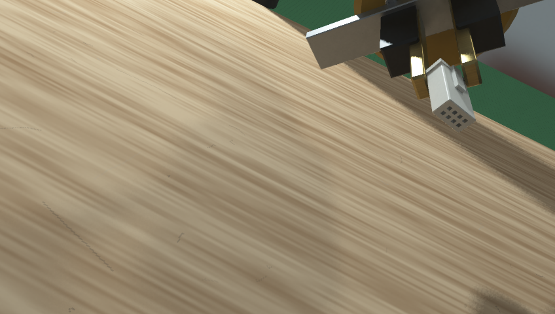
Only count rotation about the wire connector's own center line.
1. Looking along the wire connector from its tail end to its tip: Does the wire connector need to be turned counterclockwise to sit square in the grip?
Yes

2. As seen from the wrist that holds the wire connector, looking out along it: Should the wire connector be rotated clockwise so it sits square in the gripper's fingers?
No
